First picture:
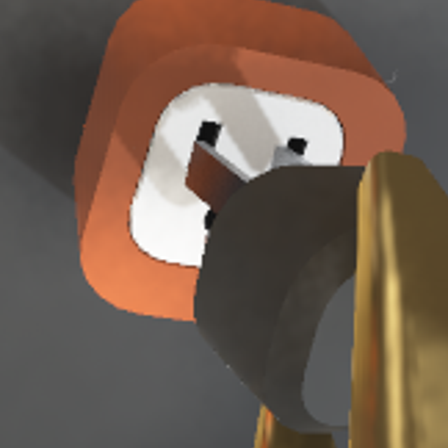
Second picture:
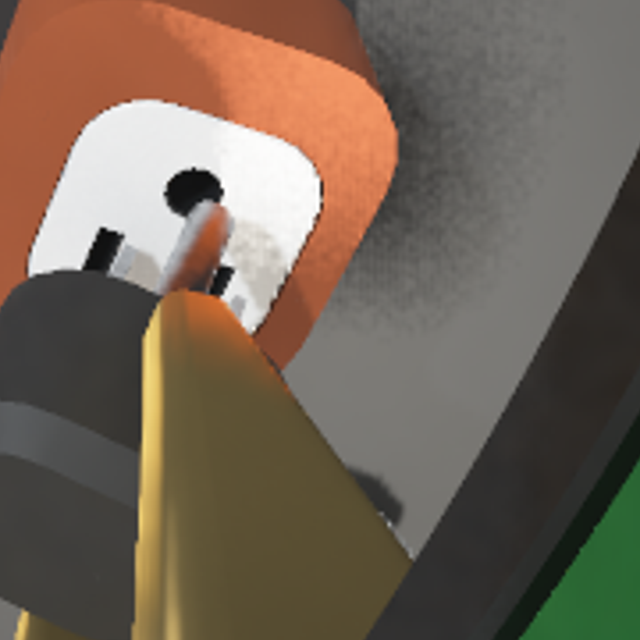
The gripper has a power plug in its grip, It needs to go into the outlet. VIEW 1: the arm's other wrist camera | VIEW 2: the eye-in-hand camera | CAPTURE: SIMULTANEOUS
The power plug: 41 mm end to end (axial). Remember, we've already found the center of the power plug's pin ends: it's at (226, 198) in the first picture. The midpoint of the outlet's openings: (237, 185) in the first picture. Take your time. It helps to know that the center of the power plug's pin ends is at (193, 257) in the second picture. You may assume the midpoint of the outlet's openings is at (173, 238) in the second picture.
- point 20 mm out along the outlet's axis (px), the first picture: (266, 268)
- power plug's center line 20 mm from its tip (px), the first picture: (301, 261)
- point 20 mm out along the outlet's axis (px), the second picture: (177, 355)
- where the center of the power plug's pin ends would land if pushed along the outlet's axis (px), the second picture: (192, 239)
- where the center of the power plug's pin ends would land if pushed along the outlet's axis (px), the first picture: (222, 186)

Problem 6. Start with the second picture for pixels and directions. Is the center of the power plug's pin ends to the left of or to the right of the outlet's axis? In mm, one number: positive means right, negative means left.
2.1

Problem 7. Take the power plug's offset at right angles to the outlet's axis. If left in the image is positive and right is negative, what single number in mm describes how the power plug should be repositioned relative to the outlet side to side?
+2.1 mm

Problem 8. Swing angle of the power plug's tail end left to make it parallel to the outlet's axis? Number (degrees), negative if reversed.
-18

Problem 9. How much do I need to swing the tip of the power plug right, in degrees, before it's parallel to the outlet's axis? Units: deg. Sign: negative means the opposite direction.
-18

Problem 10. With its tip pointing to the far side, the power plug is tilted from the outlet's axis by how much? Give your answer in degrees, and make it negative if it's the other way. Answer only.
-4
